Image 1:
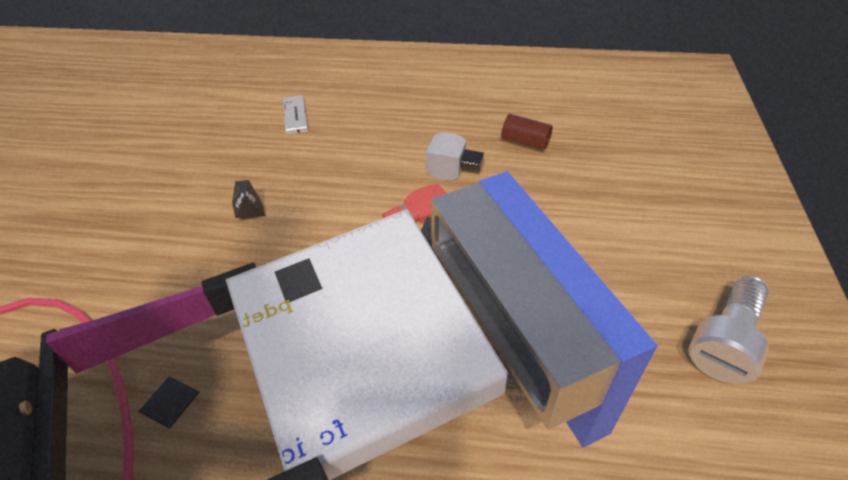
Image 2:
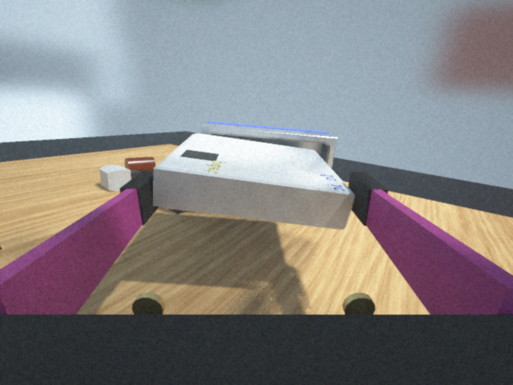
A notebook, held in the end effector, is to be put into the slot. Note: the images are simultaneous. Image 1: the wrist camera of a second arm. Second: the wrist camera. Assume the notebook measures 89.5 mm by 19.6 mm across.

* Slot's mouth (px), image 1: (484, 304)
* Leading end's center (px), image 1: (452, 294)
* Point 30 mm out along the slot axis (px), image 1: (417, 331)
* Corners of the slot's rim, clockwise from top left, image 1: (435, 214), (549, 383), (541, 412), (436, 247)
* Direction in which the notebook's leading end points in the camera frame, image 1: [0.90, -0.37, 0.23]
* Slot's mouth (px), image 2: (267, 153)
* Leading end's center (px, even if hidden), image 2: (254, 154)
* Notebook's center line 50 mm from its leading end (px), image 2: (254, 176)
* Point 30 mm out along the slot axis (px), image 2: (269, 161)
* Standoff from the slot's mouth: 9.2 mm
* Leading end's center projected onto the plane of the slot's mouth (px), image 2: (254, 152)
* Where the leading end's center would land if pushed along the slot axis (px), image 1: (472, 286)
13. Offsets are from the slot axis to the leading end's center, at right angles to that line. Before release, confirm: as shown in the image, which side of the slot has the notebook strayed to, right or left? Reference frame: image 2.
Left
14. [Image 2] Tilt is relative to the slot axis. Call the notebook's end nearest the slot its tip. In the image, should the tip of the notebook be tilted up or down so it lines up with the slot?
down
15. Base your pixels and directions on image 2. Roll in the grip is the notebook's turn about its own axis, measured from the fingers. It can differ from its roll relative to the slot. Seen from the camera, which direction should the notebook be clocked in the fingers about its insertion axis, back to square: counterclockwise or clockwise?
counterclockwise
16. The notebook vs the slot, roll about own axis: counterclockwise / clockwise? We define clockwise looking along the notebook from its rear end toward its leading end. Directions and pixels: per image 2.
Clockwise
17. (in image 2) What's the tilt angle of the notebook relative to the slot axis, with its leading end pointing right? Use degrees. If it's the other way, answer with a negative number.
-0.2
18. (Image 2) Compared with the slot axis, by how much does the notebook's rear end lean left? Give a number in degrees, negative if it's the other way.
-0.2
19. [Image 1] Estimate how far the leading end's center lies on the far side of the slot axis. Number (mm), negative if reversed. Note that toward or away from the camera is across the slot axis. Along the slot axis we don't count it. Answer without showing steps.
5.8
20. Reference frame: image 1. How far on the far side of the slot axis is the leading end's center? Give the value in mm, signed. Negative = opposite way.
5.8
